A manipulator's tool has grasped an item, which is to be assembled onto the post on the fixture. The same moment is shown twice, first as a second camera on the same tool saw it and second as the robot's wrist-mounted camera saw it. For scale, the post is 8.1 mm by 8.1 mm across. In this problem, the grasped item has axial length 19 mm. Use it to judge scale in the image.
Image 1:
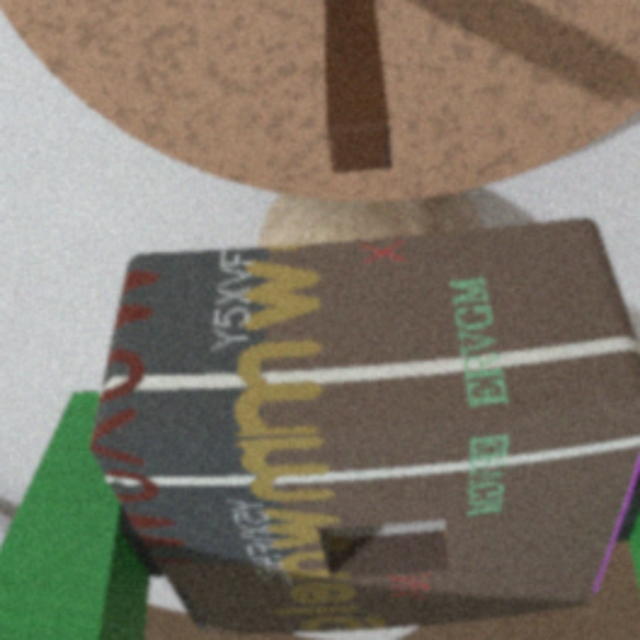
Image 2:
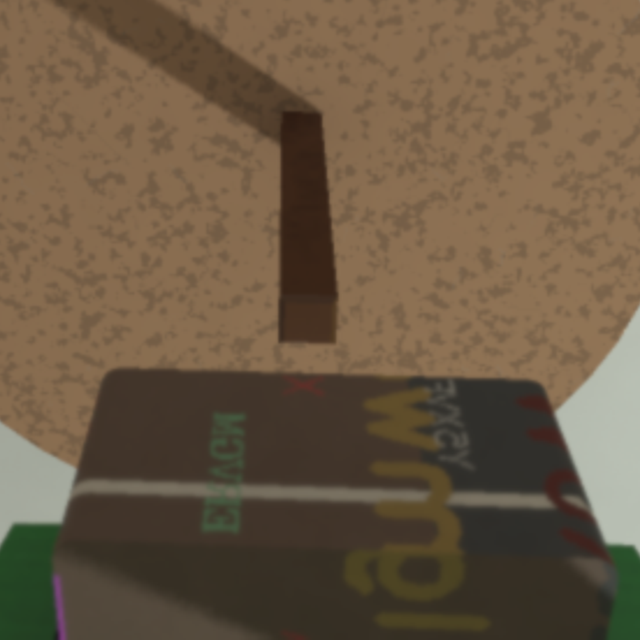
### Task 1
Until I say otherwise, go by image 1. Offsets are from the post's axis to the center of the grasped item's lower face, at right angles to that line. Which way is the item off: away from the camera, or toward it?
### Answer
away
